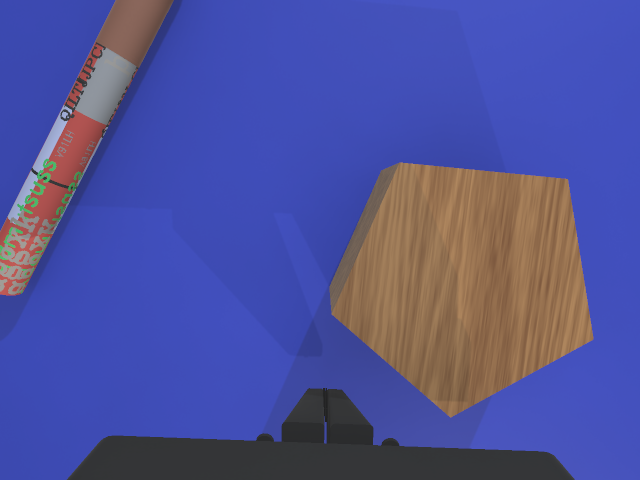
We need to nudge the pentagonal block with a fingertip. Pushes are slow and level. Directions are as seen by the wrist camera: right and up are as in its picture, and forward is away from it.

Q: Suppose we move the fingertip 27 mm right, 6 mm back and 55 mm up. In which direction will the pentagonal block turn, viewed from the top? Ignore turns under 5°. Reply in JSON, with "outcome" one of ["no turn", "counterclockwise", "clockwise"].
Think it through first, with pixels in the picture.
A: The push goes from [324, 394] to [395, 257].
In the picture, it goes mostly up.
The center of mass is at [449, 273]. Projected to the push's height, it's at [441, 268].
The push's line passes left of the center of mass.
Pushing up, left of the center of mass, turns it clockwise.
Answer: {"outcome": "clockwise"}
